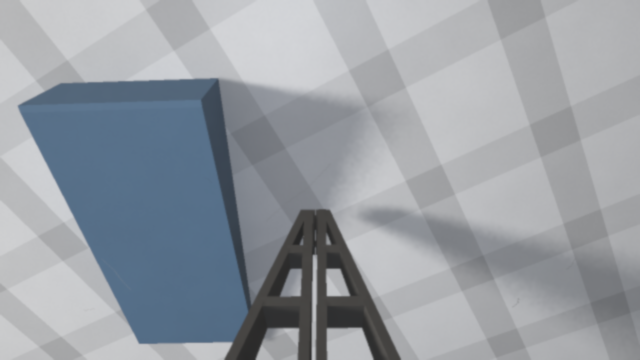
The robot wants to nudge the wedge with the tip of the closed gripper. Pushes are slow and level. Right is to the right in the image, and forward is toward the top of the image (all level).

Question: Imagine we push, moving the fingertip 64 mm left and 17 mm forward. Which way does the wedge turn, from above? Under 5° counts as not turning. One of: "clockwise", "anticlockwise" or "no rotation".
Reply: anticlockwise
